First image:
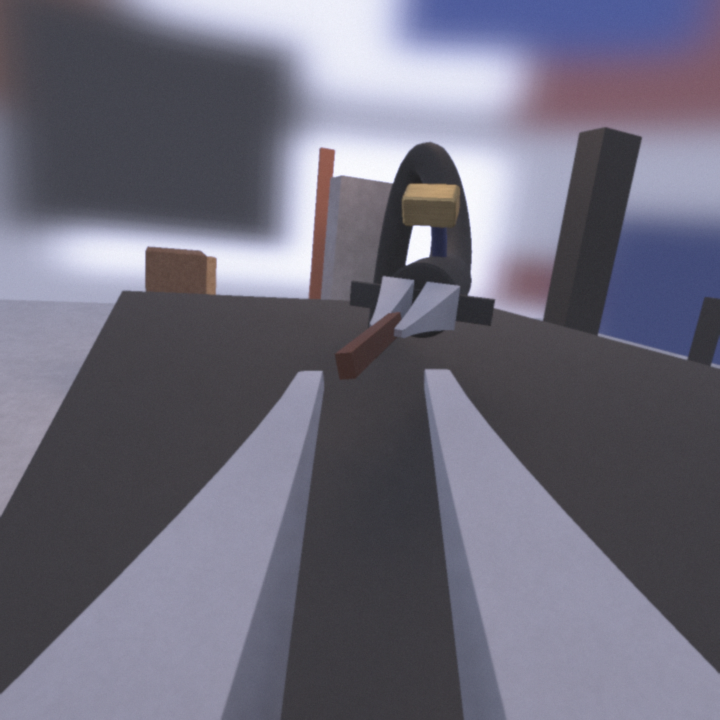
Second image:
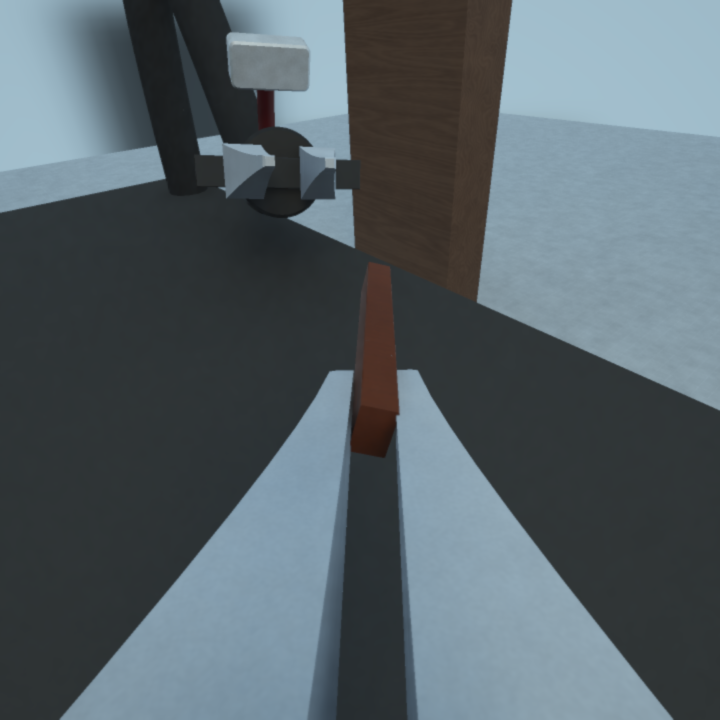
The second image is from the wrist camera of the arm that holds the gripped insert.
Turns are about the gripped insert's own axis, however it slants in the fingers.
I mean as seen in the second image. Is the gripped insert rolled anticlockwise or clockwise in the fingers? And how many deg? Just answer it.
Clockwise, 15 degrees
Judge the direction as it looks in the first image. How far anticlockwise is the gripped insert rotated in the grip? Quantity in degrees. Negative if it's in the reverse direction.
15
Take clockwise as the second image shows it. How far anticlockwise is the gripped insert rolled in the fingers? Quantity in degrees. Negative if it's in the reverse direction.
-15
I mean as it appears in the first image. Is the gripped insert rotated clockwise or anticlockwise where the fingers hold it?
Anticlockwise
